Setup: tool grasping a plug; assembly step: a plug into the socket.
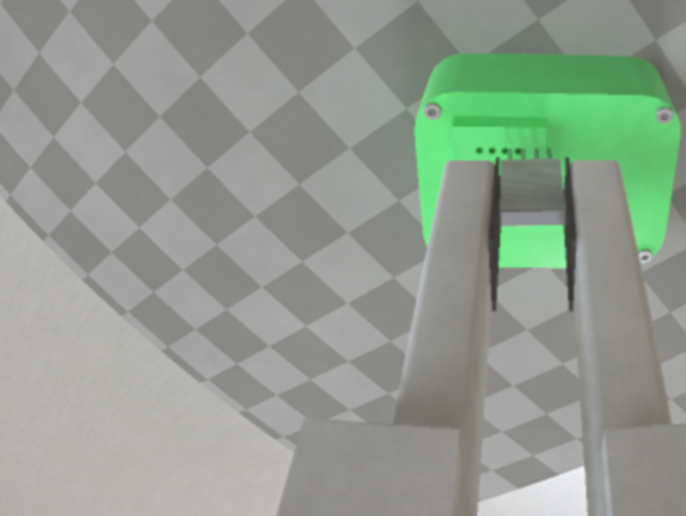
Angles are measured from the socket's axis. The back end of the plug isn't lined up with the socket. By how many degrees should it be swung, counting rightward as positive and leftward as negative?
-2°

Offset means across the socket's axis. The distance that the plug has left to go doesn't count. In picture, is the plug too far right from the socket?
Yes

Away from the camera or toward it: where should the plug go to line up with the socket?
Away from it
